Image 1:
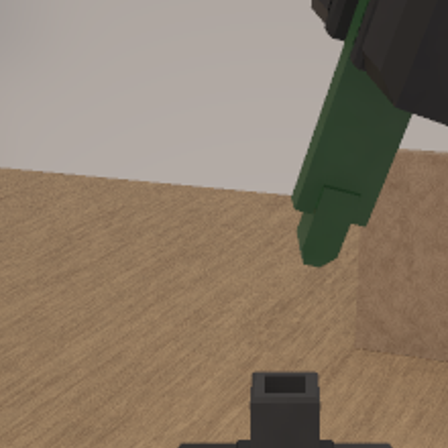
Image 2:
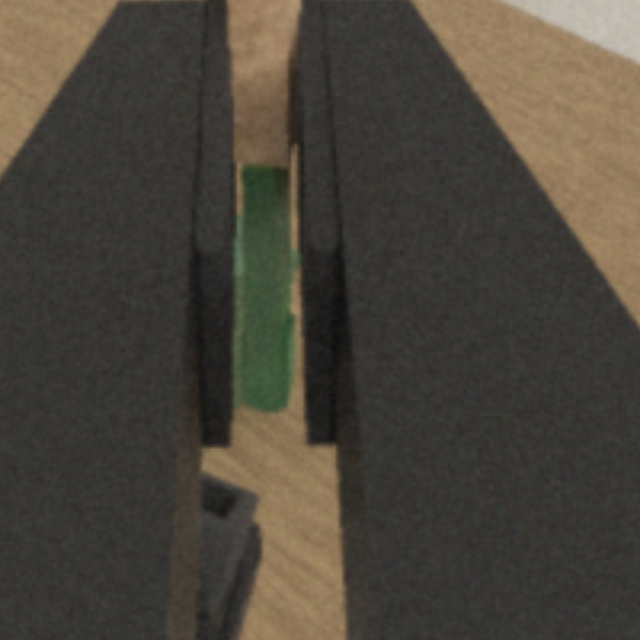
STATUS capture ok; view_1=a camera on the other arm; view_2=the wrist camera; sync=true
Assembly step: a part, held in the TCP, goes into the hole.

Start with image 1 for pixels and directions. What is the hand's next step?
Swing the part's back end 18° left and 10° away from the camera, pivoting on its tip. Turn it 10° clockwise, as seen from its back end. Shift the part 0.0024 m left and 0.0028 m towards the camera. Then push it straight in.
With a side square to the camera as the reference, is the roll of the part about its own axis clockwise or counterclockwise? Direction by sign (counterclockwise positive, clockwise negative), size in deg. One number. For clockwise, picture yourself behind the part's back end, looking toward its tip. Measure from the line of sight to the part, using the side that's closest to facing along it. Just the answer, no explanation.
+19
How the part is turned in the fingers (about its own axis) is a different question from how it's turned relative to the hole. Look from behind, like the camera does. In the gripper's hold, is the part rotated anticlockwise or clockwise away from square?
It's rotated clockwise by 10 degrees.
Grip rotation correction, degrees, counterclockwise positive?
+10°
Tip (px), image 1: (310, 261)
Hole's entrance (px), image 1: (285, 384)
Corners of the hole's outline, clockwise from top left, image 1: (265, 375), (305, 375), (305, 393), (264, 393)
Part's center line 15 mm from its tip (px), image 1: (367, 110)
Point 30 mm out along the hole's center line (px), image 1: (285, 56)
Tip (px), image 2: (269, 404)
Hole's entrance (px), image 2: (211, 497)
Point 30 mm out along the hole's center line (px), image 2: (307, 176)
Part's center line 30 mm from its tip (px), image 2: (266, 89)
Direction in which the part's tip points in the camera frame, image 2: [0.00, 0.85, 0.52]
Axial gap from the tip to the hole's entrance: 0.0117 m
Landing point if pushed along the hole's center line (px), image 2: (232, 525)
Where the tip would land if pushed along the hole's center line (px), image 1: (308, 372)
